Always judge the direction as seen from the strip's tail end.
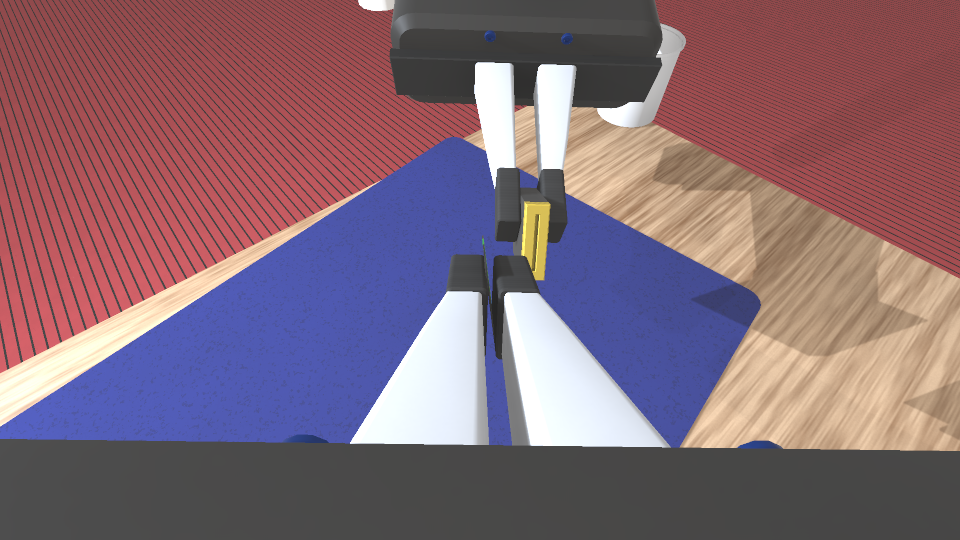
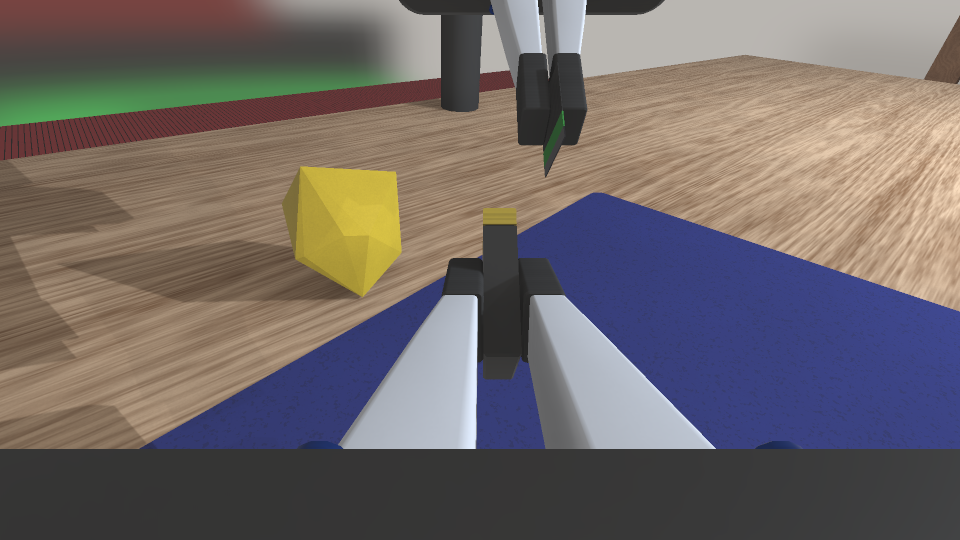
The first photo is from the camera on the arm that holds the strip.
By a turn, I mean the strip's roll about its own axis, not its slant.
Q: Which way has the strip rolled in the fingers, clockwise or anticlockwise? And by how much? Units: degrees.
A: anticlockwise, 9°

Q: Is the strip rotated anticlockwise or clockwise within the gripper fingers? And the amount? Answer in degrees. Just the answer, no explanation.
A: anticlockwise, 9°

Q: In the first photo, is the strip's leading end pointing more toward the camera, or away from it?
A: away
